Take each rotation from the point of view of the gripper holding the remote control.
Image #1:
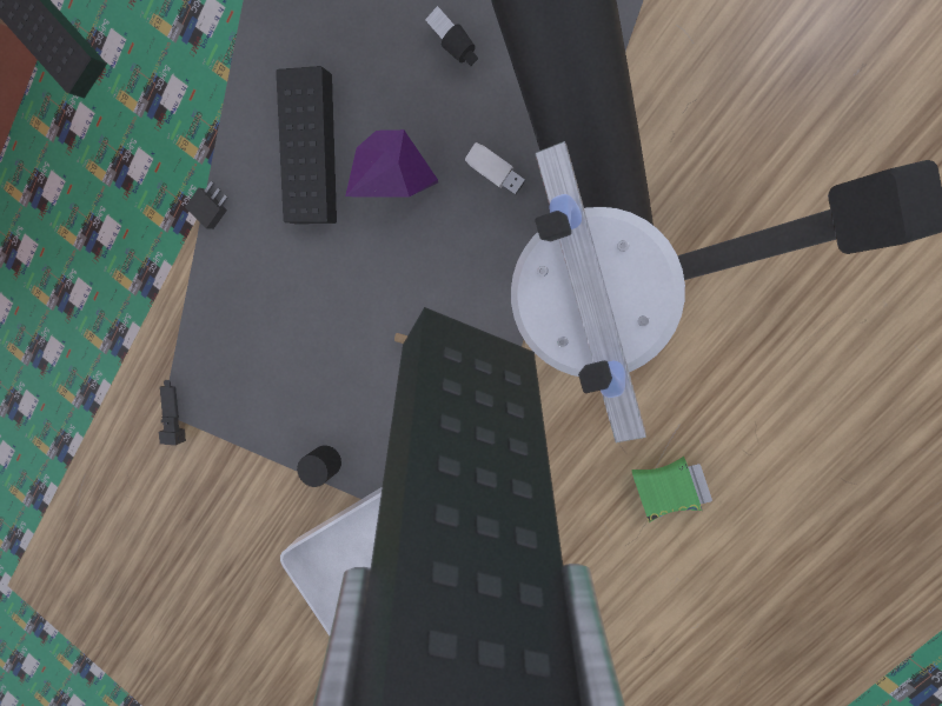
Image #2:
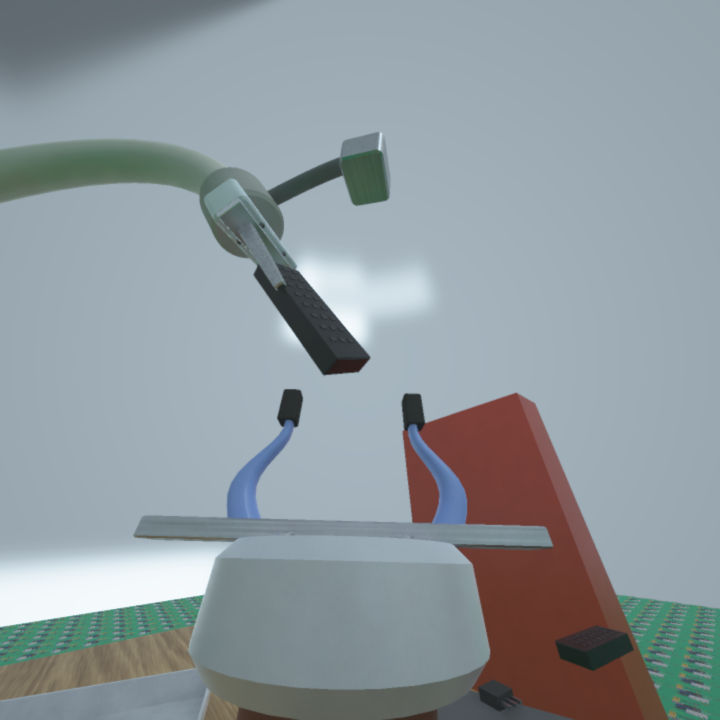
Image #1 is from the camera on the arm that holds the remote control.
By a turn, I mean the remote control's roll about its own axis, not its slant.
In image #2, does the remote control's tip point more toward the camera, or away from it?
Toward

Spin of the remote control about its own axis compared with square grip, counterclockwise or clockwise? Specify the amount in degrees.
28° clockwise

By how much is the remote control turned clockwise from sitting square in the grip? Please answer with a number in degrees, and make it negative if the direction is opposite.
28
